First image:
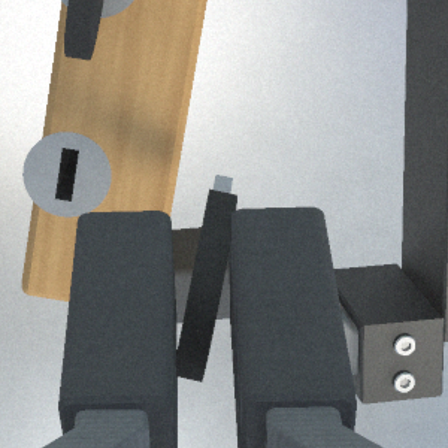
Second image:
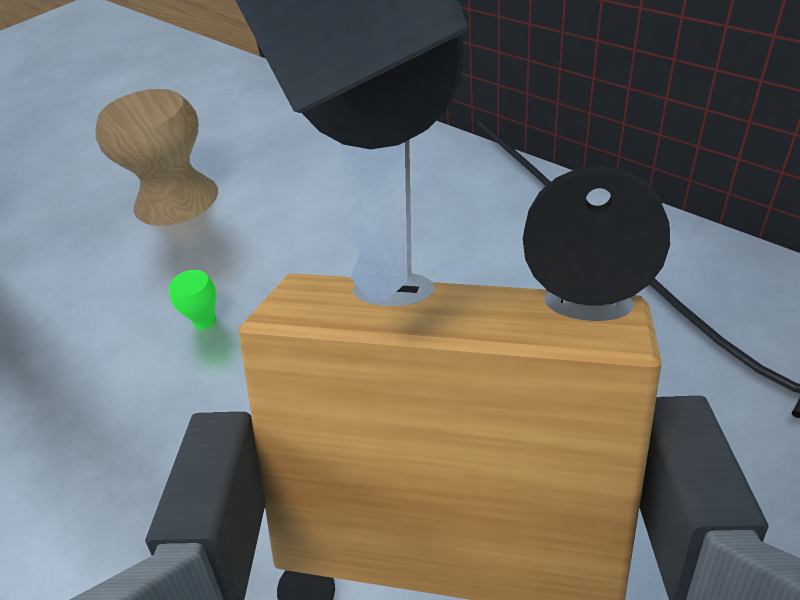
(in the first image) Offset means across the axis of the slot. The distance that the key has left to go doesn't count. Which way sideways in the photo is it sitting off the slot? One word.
right
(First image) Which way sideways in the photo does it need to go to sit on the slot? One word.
left
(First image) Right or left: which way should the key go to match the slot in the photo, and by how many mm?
Left, 25 mm
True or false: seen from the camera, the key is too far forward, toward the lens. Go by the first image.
True
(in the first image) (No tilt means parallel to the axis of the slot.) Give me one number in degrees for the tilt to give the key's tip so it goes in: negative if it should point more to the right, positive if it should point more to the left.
+5°
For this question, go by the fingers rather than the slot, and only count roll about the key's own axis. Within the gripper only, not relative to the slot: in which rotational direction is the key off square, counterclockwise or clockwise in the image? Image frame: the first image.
Clockwise
